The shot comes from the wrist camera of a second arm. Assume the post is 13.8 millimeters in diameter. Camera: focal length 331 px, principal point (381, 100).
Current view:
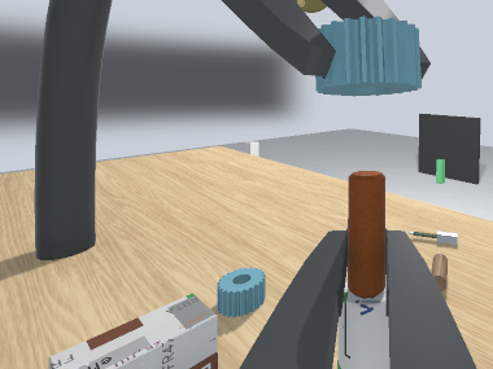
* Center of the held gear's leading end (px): (369, 90)
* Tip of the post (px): (366, 173)
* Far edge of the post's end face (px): (366, 170)
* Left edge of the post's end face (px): (352, 173)
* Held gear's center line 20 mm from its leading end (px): (367, 35)
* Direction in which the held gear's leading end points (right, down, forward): [0.04, 0.99, -0.09]
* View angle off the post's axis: 80 degrees
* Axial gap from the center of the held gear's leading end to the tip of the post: 30 mm
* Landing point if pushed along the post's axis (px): (369, 175)
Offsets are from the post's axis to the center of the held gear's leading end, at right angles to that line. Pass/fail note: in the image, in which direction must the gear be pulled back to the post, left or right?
Left
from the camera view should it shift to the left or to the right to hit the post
to the left
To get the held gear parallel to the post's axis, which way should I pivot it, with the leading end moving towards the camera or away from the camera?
Away
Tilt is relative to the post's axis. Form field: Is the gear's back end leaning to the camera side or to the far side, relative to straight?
The back end leans 3° to the far side.
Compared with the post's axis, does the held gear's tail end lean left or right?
Left
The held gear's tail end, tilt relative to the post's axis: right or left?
Left
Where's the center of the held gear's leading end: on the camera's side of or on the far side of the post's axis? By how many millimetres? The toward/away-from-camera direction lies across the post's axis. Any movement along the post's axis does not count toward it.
Can't tell exactly from this view: somewhere between 13 mm to the camera's side and 2 mm to the camera's side. A closer look or another angle would help.
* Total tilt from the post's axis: 4 degrees
